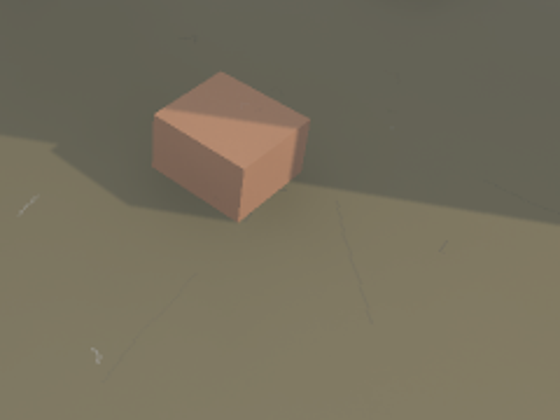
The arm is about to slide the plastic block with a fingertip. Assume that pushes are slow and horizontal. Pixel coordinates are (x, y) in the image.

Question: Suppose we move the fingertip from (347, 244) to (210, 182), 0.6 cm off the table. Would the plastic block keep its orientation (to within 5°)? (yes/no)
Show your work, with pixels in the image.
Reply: In the image, it goes mostly left.
The center of mass is at (229, 143). Projected to the push's height, it's at (228, 148).
The push's line passes below the center of mass.
Pushing left, below the center of mass, turns it clockwise.
Answer: no
